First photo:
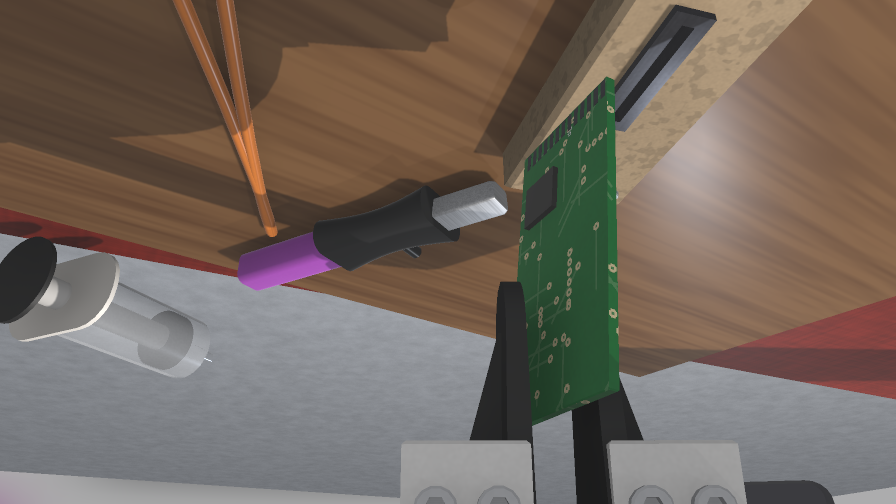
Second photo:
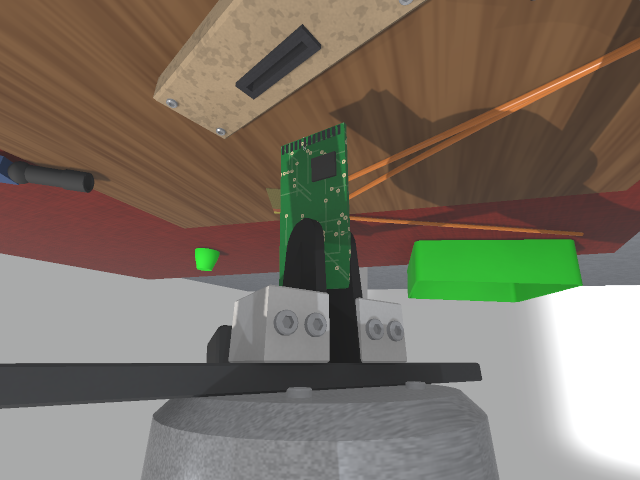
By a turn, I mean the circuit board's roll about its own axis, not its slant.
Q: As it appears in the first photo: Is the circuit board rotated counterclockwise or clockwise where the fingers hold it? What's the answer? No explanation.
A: clockwise
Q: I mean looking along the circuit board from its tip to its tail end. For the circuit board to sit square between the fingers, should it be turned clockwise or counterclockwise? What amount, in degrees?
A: 24° clockwise
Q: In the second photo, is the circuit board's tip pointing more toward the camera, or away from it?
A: away
